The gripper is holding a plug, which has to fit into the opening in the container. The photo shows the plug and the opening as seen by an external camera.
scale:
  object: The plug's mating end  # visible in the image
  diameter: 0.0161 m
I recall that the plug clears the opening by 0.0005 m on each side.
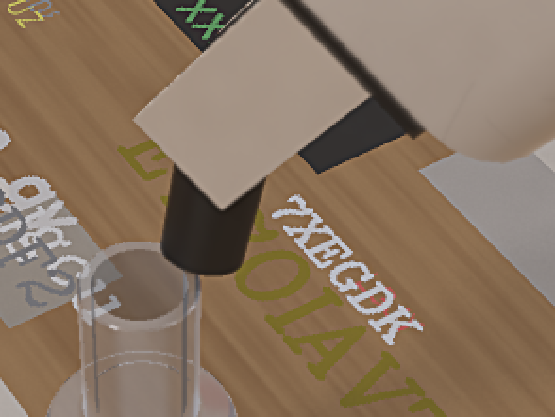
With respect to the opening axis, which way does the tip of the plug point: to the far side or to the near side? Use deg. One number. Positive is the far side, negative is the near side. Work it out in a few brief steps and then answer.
Tip at (202, 252)
10 mm back along its center line: (212, 204)
If it were straight, that would be at (202, 212)
The difference has a component of 9.8 px to the far side
At about 4.14 px/mm, that's 9.8 / 4.14 = 2.4 mm
Its rear end leans asin(2.4 / 10) = 14° that way, so its tip points to the near side
=> -14

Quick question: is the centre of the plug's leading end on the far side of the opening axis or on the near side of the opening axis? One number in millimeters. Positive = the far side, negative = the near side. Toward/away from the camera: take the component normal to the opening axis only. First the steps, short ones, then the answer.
Tip at (202, 252), opening at (139, 284)
Gap along the axis ≈ 2.8 mm
Pushed straight in, it lands at (201, 263)
Its miss has a component of 21.4 px to the far side
Scale that way ≈ 4.17 px/mm
Offset = 21.4 / 4.17 = 5.1 mm
=> 5.1

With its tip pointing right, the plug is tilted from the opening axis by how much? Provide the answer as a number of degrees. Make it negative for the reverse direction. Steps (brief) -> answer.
Tip at (202, 252)
10 mm back along its center line: (212, 204)
If it were straight, that would be at (202, 212)
The difference has a component of 10.0 px right
At about 5.78 px/mm, that's 10.0 / 5.78 = 1.7 mm
Its rear end leans asin(1.7 / 10) = 10° that way, so its tip points left
=> -10

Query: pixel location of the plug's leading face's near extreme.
(204, 276)

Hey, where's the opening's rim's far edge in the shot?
(139, 249)

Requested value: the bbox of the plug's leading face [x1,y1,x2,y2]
[160, 228, 243, 276]

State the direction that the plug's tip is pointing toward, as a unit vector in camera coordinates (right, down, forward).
[-0.20, 0.80, 0.57]
